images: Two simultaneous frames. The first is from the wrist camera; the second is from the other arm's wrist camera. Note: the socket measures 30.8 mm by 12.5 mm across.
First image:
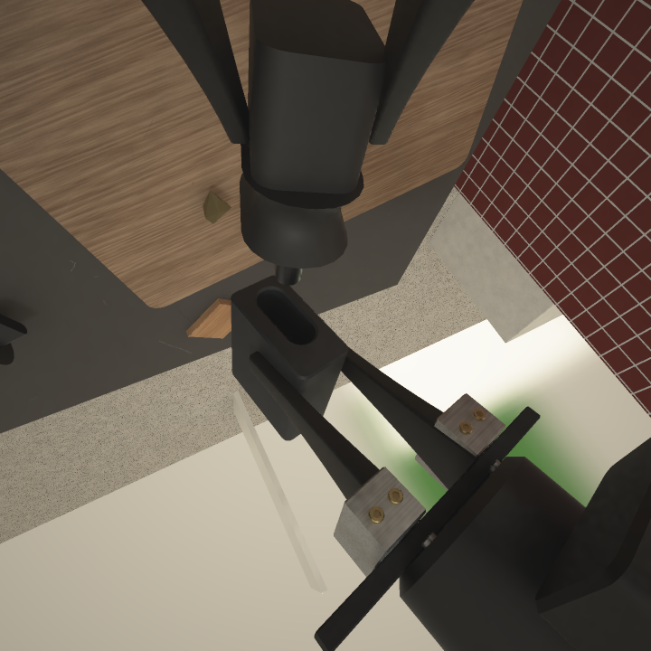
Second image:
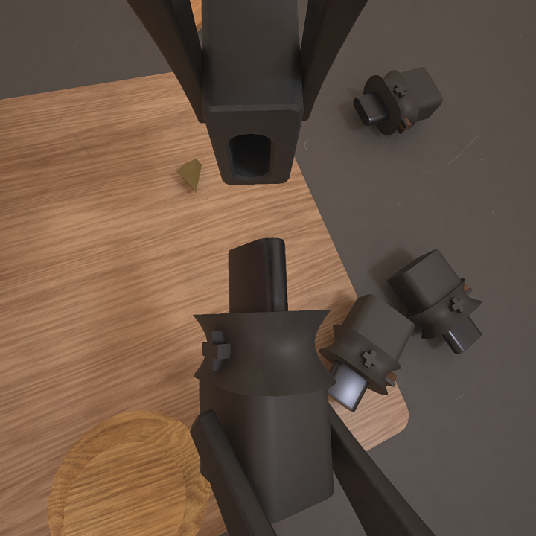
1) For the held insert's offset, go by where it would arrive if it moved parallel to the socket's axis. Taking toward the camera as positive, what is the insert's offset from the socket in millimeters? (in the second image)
-5 mm
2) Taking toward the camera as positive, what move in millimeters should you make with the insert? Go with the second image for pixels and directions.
5 mm
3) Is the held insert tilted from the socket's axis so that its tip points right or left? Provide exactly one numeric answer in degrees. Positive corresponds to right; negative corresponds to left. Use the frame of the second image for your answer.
0
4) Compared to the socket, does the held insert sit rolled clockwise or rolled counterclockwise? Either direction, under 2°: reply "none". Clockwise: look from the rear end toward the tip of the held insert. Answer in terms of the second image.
Clockwise
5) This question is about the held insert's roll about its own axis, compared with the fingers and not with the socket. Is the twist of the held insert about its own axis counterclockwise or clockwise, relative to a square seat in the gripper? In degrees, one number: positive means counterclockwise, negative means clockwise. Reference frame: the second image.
7
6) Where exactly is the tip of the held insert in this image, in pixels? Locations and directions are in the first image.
[285, 258]
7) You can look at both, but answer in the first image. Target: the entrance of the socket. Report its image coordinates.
[286, 314]
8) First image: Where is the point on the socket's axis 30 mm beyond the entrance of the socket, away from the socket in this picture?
[294, 259]
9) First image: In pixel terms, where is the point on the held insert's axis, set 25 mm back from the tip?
[293, 197]
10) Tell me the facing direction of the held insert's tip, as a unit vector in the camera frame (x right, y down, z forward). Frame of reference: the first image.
[-0.17, 0.60, 0.78]
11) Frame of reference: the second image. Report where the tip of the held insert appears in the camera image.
[254, 245]
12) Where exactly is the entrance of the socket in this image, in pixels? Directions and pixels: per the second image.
[251, 160]
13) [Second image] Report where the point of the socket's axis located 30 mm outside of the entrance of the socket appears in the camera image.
[254, 253]
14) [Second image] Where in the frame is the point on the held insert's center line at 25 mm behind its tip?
[257, 324]
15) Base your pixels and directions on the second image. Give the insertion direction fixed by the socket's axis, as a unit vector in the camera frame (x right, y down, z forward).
[-0.04, -0.99, 0.13]
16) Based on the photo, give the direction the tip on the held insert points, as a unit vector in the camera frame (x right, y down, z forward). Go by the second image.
[-0.04, -0.99, 0.13]
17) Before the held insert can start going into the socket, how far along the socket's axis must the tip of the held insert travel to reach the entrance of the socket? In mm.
27 mm
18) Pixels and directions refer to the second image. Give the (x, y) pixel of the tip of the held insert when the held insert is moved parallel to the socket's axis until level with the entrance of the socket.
[251, 166]
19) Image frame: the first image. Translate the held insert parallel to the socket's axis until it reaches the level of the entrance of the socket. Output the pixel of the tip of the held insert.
[279, 306]
